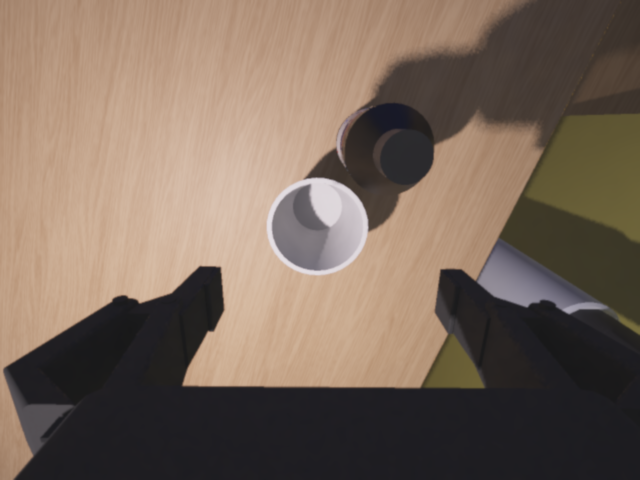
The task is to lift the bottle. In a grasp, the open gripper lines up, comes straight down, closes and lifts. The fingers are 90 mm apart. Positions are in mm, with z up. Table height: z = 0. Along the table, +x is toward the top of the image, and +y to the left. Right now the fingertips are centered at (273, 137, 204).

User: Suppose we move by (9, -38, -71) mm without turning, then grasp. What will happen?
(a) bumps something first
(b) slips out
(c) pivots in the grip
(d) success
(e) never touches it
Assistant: e

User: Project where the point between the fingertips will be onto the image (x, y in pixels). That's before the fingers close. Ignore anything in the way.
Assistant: (388, 223)

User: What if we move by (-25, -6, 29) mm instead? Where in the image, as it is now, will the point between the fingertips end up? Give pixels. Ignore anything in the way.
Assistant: (349, 388)

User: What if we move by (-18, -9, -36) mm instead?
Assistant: (344, 288)

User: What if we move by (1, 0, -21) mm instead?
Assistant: (328, 267)

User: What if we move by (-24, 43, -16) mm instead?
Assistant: (239, 319)

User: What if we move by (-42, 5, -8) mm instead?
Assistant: (318, 361)

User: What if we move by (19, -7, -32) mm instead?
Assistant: (343, 225)

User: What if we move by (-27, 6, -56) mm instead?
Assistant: (316, 288)

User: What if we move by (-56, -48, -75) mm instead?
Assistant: (395, 313)
